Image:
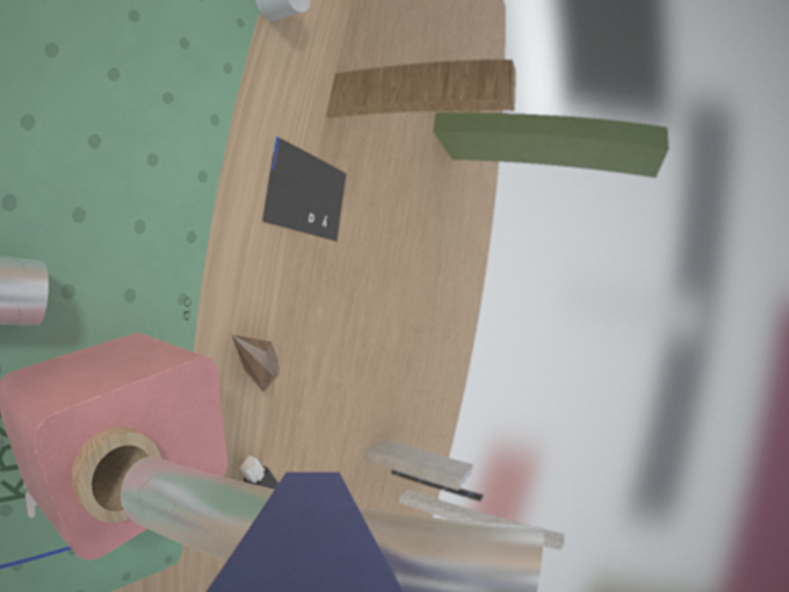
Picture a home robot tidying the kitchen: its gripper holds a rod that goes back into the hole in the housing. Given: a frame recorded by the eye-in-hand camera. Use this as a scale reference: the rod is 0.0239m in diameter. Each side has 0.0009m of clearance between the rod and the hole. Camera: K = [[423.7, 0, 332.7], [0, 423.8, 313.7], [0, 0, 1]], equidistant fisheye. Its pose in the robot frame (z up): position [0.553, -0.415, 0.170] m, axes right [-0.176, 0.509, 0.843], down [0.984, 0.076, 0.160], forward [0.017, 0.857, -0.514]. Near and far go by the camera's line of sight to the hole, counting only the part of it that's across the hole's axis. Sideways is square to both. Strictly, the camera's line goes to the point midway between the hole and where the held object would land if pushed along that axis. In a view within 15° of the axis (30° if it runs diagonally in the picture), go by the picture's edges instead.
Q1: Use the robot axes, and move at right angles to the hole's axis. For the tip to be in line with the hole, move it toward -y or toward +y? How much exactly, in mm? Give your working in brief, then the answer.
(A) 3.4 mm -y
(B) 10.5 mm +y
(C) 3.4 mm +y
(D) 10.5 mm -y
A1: Move toward the bottom of the picture ≈ 2.3 mm, along [0.74, -0.67, 0.00]
Move further from the camera ≈ -2.5 mm, along [0.67, 0.74, 0.00]
y: 2.3 × -0.67 + -2.5 × 0.74 = -3.4 mm
Final answer: A
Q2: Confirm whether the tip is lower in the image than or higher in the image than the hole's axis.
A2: higher
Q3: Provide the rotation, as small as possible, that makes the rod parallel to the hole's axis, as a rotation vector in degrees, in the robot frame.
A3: [6, 10, 0]
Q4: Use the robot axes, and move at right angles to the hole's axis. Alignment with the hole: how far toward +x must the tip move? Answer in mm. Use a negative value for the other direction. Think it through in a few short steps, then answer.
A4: Move toward the bottom of the picture ≈ 2.3 mm, along [0.74, -0.67, 0.00]
Move further from the camera ≈ -2.5 mm, along [0.67, 0.74, 0.00]
x: 2.3 × 0.74 + -2.5 × 0.67 = 0.0 mm
Final answer: 0.0
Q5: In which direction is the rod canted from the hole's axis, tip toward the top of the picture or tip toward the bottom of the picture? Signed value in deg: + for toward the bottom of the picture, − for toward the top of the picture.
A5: 11
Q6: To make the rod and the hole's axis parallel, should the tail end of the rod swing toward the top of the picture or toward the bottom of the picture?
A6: down
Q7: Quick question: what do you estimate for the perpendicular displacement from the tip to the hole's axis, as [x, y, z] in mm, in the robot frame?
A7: [0.0, -3.4, 0.0]
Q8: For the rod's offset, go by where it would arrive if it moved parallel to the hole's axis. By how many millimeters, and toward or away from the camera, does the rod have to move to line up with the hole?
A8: 2.5 mm toward the camera.
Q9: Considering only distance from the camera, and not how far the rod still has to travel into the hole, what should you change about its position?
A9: Move it closer to the camera
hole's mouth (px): (123,479)
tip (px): (148,490)
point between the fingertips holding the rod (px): (314,527)
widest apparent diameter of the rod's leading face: 69 px
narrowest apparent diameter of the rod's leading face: 51 px
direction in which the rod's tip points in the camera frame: [-0.91, 0.01, 0.43]
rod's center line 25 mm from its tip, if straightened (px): (197,526)
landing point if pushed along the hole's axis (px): (131,477)
